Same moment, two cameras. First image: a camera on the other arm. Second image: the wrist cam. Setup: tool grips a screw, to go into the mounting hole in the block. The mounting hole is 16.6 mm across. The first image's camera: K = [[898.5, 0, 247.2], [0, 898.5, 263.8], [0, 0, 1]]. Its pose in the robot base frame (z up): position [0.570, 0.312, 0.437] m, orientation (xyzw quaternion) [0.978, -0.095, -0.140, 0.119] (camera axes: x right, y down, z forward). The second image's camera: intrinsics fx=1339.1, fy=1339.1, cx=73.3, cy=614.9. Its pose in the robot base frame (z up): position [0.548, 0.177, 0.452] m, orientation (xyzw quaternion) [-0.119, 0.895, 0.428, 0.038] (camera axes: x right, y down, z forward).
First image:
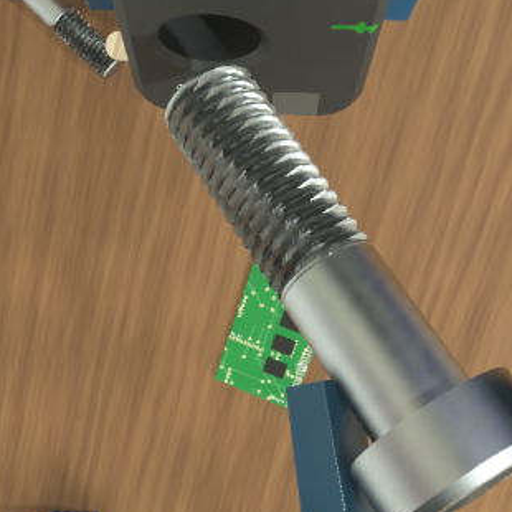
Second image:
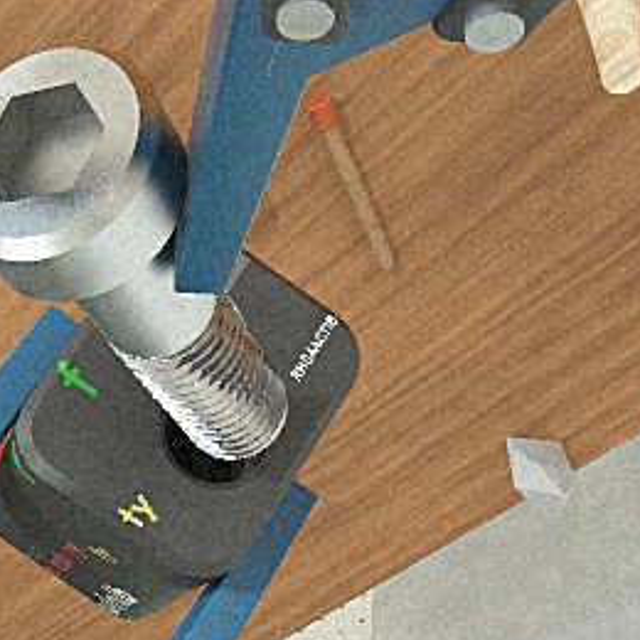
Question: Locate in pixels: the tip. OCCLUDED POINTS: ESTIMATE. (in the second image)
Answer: (237, 412)
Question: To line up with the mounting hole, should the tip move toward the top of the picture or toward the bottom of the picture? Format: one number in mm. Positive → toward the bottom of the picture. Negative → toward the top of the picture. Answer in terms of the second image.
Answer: 0.1
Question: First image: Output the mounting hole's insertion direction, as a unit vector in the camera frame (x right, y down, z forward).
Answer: [0.03, -0.97, 0.25]
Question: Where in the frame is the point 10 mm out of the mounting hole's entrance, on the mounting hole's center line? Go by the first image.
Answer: (207, 102)
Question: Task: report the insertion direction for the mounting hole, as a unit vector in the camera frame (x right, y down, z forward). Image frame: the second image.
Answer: [-0.17, 0.13, 0.98]
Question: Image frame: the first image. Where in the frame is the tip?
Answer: (206, 99)
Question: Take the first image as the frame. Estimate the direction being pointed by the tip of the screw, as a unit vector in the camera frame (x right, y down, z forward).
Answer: [-0.50, -0.77, 0.39]
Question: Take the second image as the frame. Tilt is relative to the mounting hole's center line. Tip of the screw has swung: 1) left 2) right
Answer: 2
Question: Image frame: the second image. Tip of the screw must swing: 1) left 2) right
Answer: 1
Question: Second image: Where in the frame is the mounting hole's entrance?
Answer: (219, 429)
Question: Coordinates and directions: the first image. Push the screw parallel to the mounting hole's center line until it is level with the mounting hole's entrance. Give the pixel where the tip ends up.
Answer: (208, 45)
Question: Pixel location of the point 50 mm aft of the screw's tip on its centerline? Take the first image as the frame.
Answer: (383, 355)
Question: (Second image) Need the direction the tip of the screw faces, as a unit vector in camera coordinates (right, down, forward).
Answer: [0.39, 0.25, 0.89]
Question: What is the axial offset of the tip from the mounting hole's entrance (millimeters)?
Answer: 9.4 mm
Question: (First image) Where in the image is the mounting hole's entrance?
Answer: (209, 45)
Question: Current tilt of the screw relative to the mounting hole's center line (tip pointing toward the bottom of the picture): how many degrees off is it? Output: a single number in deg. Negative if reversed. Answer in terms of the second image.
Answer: 7
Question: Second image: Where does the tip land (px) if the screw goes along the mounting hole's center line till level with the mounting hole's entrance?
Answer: (220, 429)
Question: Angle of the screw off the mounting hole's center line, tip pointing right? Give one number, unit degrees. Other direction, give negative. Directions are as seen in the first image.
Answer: -31
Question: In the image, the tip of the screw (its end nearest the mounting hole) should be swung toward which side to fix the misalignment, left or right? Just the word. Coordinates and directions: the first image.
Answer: right
